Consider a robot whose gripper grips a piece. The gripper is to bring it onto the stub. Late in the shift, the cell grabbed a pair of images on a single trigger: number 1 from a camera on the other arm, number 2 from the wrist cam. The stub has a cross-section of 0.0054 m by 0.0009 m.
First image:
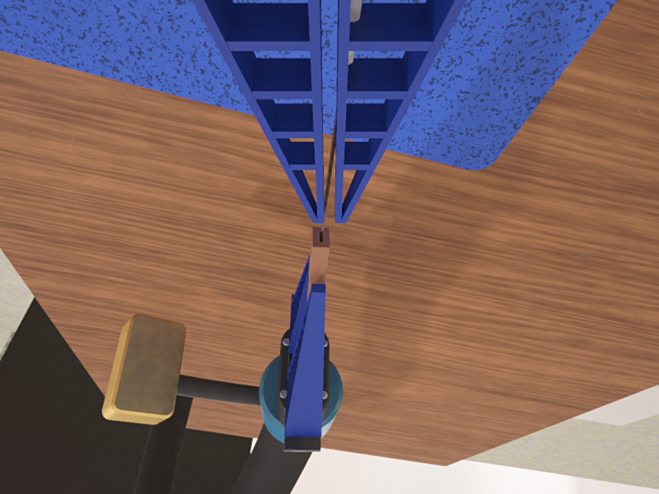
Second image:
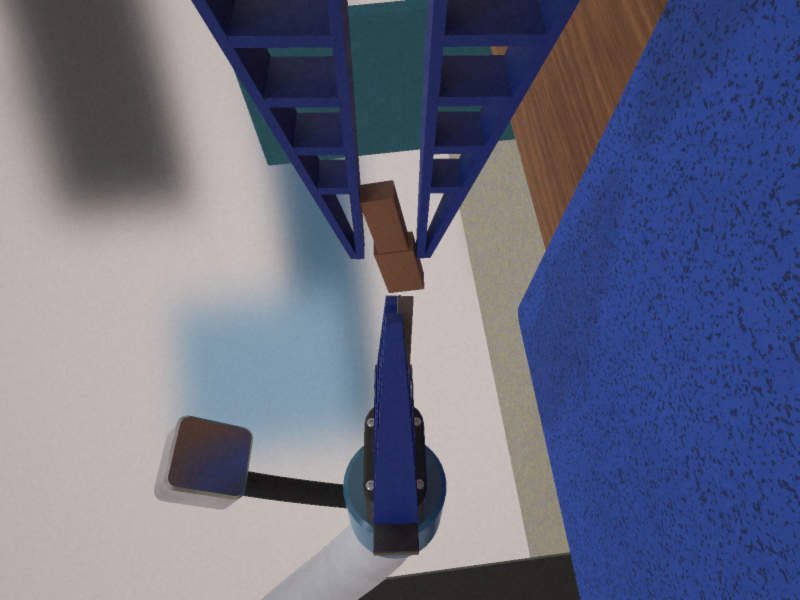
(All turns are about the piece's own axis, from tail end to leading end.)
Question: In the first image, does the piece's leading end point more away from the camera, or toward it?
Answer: toward
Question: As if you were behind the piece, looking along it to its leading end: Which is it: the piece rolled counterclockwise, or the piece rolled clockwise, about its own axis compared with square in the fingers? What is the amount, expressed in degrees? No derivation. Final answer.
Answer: 0 degrees
